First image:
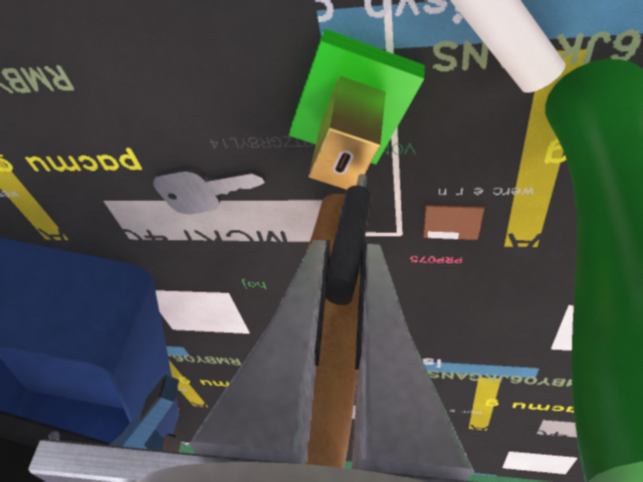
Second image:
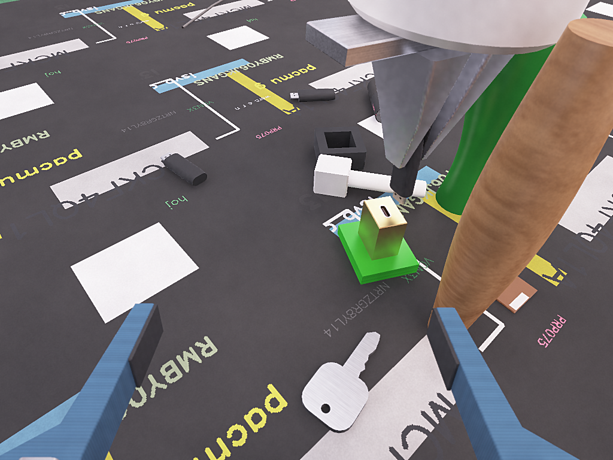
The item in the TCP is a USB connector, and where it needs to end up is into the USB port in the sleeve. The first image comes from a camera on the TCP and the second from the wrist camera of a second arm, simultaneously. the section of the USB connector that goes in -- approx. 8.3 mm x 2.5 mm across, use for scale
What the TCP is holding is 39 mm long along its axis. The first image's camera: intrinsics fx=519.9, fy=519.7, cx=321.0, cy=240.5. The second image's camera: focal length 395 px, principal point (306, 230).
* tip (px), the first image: (361, 183)
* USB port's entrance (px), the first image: (342, 162)
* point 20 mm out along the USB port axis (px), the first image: (334, 212)
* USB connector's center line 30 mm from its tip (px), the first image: (344, 264)
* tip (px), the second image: (398, 200)
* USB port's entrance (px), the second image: (385, 211)
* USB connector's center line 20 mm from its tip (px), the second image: (405, 169)
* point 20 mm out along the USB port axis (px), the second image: (392, 181)
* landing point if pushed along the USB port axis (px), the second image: (396, 208)
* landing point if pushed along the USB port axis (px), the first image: (363, 168)

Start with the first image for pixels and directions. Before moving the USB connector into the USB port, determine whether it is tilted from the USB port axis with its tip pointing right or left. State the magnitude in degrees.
right, 3°

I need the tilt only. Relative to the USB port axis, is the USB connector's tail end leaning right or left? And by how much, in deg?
left, 3°

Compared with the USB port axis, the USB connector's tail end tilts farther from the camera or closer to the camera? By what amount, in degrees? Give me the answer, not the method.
closer, 1°

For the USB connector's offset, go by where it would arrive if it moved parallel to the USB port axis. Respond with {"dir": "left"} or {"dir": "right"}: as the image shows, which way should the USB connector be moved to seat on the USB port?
{"dir": "left"}

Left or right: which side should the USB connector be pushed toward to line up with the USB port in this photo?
left

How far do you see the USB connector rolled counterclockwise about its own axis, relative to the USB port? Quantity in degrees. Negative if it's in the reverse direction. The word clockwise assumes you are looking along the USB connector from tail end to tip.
17

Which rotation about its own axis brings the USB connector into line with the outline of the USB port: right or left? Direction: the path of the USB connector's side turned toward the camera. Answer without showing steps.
right

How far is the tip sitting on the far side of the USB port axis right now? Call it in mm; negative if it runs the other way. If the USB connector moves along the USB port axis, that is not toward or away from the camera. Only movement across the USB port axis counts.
1.3

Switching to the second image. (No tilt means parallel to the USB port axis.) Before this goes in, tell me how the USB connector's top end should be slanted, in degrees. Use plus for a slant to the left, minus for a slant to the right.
-3°

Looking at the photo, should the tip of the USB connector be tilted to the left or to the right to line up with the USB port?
To the left.

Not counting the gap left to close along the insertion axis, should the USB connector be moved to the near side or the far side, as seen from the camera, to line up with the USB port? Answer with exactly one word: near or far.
near

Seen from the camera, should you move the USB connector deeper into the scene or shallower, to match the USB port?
Shallower

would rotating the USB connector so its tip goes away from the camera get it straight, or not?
no

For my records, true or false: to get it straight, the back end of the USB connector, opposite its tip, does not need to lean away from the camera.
False
